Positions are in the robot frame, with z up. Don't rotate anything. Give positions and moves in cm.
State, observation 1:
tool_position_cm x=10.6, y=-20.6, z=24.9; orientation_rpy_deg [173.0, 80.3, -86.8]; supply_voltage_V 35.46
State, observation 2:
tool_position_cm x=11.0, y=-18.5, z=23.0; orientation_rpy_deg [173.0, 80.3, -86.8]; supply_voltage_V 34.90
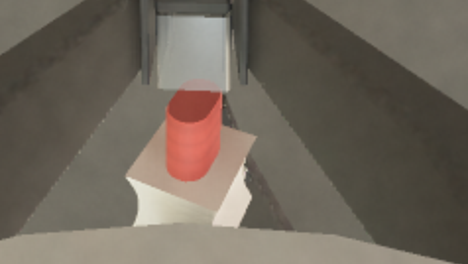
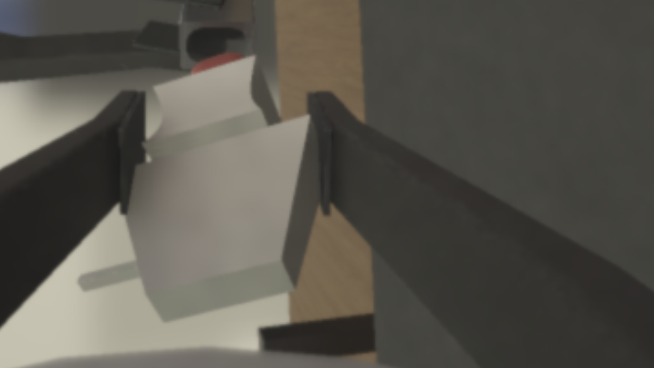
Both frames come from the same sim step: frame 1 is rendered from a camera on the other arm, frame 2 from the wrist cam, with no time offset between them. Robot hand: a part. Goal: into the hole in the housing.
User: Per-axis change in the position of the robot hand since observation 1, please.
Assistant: x=0.4, y=2.1, z=-1.9
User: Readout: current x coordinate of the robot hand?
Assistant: 11.0 cm
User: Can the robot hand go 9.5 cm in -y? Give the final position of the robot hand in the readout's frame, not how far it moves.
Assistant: x=11.0, y=-28.0, z=23.0
